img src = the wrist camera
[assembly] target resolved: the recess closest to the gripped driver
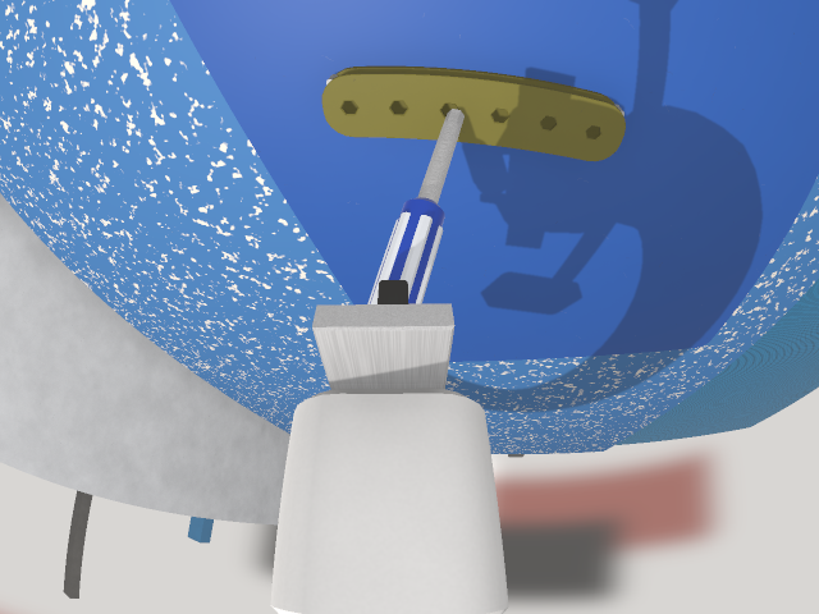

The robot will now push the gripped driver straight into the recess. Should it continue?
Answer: Not yet. Tilt the gripped driver's rear end 11° right and 17° to the near side, pivoting on its leading end. Shift the gripped driver 3.3 mm left. Then guide it straight in.
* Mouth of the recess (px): (449, 111)
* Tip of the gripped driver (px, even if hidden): (456, 114)
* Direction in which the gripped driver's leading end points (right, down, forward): [0.28, -0.93, 0.24]
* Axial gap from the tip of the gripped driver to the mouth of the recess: 2.6 mm
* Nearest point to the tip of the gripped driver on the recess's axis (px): (449, 113)
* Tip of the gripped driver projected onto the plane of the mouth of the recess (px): (456, 111)
